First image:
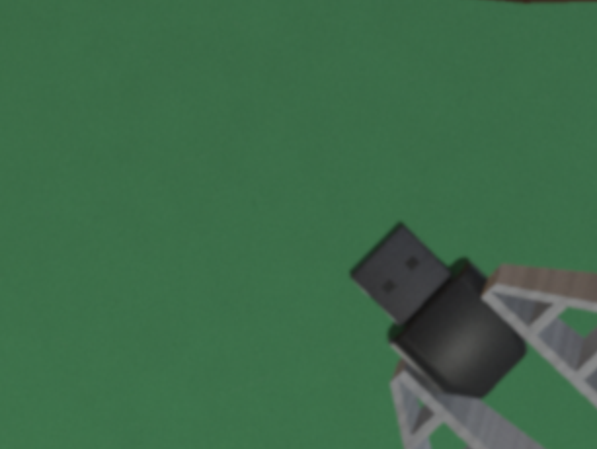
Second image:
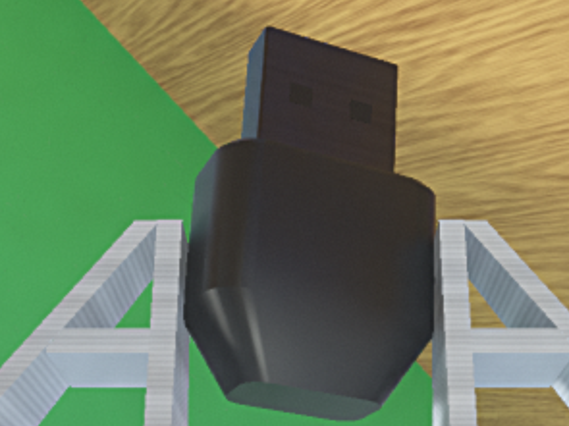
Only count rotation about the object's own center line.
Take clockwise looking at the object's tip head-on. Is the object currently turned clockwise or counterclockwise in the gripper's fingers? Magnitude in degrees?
23 degrees counterclockwise
